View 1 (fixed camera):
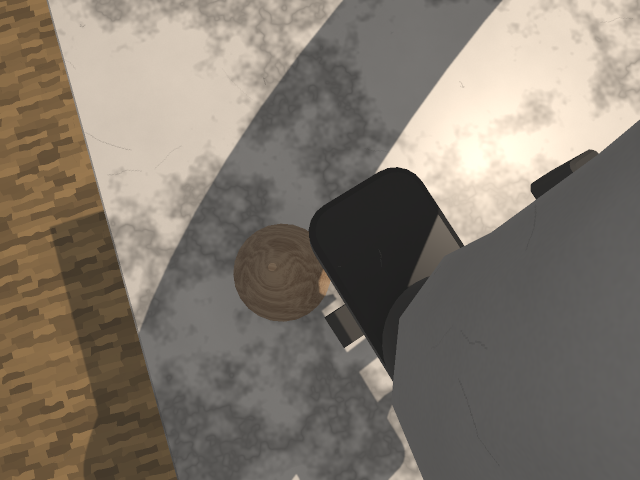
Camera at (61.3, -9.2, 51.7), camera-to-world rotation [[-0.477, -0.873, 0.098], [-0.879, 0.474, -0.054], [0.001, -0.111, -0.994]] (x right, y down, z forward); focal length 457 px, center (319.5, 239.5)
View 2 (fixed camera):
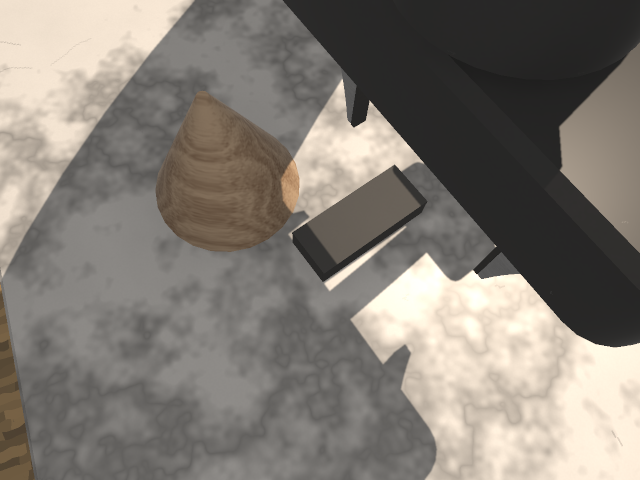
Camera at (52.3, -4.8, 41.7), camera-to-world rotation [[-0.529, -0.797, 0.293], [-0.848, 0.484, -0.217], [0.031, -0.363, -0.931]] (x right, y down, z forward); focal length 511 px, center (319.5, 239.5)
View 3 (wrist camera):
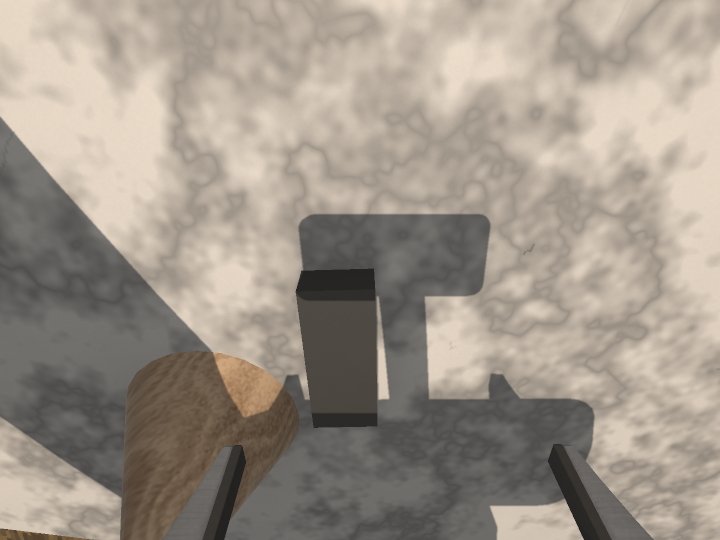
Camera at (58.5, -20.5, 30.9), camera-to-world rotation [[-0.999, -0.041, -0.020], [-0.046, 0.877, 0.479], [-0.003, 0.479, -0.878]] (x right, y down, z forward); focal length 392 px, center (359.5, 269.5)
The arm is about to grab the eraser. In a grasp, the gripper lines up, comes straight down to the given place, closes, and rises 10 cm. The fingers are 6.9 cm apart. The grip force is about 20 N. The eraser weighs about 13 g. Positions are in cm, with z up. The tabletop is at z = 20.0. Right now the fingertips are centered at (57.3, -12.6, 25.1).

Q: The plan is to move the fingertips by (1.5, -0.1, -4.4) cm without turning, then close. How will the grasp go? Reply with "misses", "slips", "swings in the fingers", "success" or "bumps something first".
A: success

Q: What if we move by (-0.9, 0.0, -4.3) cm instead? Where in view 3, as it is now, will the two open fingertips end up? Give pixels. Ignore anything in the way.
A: (308, 335) and (522, 334)

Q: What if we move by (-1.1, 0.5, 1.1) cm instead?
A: (286, 516) and (615, 515)
